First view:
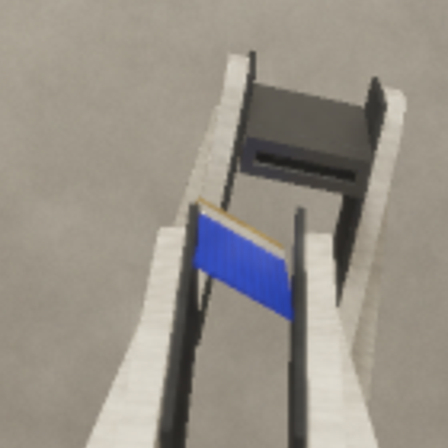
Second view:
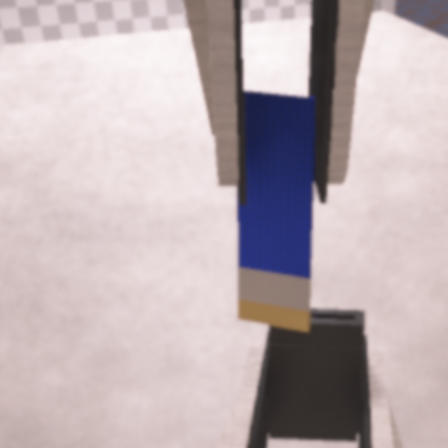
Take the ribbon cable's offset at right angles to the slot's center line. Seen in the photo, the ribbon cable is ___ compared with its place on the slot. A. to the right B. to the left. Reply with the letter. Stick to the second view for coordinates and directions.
B
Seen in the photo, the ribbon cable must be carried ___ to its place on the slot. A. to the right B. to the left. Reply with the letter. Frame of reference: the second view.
A
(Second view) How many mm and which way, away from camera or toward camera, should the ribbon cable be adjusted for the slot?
8.7 mm away from the camera.
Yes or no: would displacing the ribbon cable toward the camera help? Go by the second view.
No
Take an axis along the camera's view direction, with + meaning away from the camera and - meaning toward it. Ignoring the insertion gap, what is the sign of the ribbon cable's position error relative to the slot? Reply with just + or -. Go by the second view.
-
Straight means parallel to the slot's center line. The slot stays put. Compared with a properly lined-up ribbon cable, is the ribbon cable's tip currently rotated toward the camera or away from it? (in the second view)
The tip is rotated 9° toward the camera.
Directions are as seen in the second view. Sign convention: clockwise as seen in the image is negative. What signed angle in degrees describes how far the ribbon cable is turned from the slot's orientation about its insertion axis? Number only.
-19
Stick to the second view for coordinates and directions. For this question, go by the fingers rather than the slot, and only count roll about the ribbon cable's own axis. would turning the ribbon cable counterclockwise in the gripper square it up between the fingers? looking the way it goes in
yes
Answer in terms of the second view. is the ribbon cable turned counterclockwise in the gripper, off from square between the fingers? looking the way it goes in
no
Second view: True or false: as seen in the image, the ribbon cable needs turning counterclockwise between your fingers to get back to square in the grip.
True
